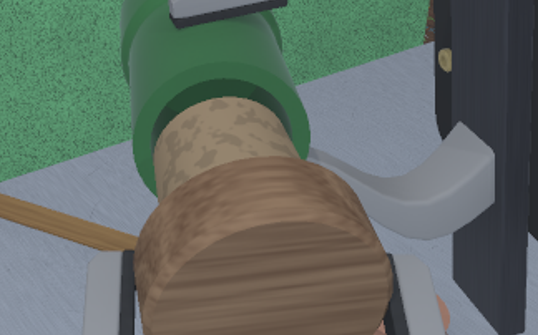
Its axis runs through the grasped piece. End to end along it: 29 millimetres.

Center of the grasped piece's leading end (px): (220, 153)
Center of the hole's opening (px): (221, 142)
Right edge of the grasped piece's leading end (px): (286, 136)
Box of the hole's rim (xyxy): [151, 78, 292, 204]
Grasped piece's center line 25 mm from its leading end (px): (262, 286)
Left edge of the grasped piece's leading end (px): (154, 170)
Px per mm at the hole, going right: 6.3
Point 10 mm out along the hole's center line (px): (229, 178)
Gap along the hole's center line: 8.9 mm
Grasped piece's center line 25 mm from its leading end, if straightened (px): (245, 266)
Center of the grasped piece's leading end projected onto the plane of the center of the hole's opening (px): (214, 122)
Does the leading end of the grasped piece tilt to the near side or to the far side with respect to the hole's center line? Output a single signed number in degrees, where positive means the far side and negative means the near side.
-9
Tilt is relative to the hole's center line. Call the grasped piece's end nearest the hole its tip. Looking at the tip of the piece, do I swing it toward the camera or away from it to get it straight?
Away
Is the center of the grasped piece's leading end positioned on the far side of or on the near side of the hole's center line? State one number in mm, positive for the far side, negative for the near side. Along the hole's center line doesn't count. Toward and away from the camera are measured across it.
-3.9
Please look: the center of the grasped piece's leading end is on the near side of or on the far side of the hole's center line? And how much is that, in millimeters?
Near side, 3.9 mm
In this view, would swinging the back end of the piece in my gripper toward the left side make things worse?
No
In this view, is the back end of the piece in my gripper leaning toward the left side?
No
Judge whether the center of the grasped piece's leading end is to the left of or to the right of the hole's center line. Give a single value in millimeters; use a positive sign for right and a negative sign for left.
-0.5
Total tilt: 9 degrees
